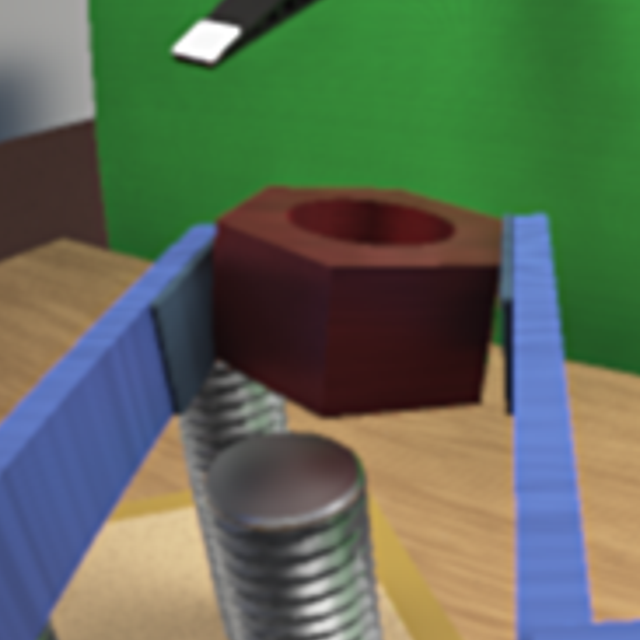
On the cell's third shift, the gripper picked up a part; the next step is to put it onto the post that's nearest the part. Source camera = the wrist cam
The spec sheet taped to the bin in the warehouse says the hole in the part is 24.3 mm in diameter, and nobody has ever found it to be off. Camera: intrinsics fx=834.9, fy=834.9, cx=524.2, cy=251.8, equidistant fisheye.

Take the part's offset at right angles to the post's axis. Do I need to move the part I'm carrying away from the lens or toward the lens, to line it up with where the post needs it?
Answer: I need to move it toward the lens.
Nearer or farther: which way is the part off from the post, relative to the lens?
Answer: Farther
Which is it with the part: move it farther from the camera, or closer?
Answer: Move it closer to the camera, 13 mm.
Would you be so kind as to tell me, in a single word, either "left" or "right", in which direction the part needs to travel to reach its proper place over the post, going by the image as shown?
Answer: left
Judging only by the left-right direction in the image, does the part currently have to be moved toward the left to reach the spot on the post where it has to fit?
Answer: Yes
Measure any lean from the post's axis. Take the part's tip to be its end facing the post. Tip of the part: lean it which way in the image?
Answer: Right
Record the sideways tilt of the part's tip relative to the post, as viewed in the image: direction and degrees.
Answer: Left, 8°
